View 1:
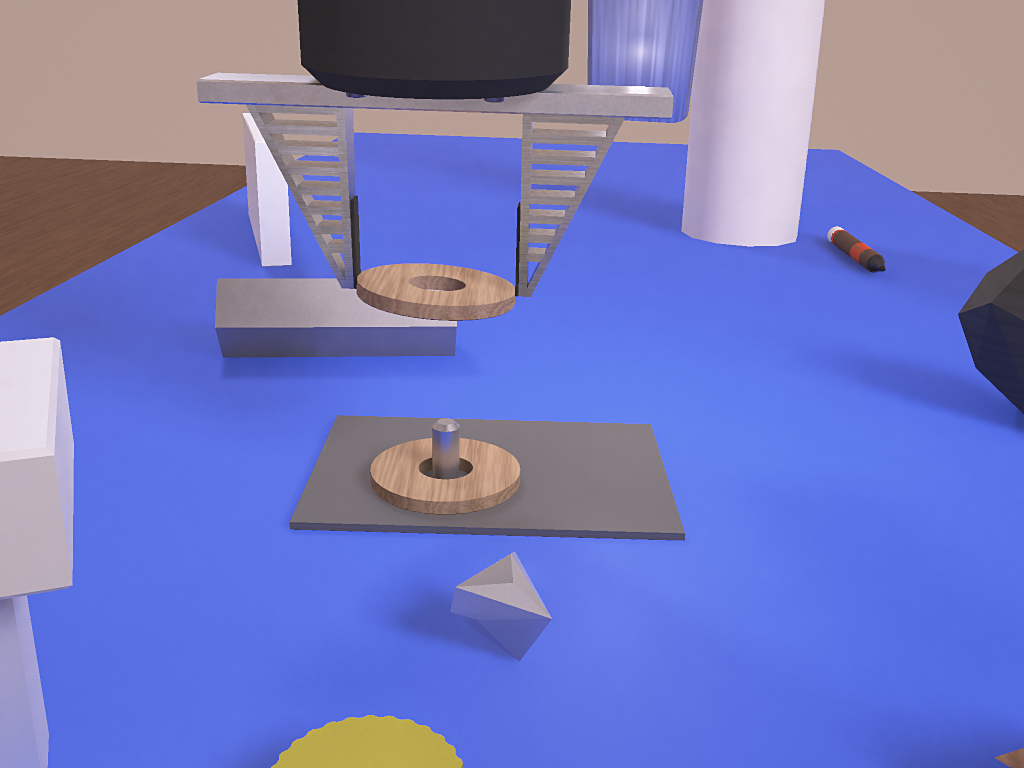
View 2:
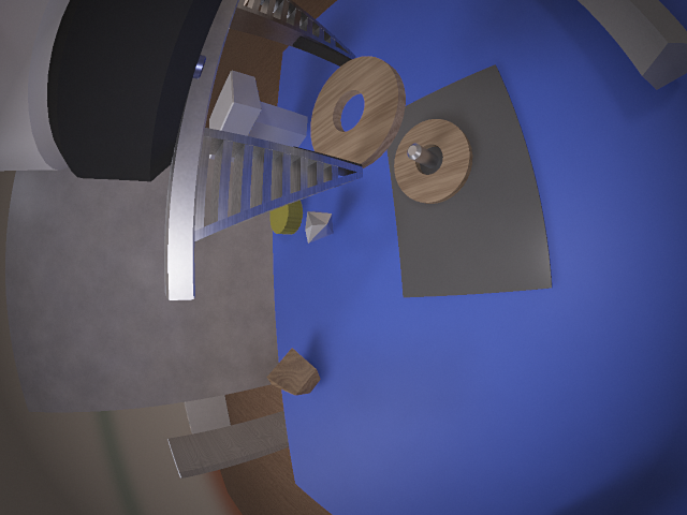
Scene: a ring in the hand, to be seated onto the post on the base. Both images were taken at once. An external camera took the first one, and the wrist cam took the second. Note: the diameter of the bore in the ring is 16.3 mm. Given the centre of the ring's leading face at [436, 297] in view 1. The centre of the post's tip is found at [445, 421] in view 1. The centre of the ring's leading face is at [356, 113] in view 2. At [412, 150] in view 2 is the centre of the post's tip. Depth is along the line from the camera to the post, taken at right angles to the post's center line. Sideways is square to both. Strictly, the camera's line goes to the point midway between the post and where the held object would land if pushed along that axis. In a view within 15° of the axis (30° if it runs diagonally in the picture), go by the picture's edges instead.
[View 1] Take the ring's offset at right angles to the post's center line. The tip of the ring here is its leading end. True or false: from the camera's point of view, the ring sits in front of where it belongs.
False

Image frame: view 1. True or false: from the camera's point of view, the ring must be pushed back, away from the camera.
False

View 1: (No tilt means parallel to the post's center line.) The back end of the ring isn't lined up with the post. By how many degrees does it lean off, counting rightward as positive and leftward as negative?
+4°

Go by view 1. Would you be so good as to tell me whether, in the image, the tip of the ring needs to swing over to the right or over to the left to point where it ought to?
It needs to swing 4° over to the right.
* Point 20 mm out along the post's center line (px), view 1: [446, 356]
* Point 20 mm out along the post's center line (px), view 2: [384, 136]
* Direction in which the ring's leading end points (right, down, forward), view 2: [0.72, -0.05, 0.69]
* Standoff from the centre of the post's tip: 37.1 mm
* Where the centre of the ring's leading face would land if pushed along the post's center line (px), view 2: [413, 143]
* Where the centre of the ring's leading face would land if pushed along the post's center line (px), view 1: [435, 419]

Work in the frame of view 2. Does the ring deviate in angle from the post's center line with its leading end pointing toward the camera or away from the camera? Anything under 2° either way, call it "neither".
Away
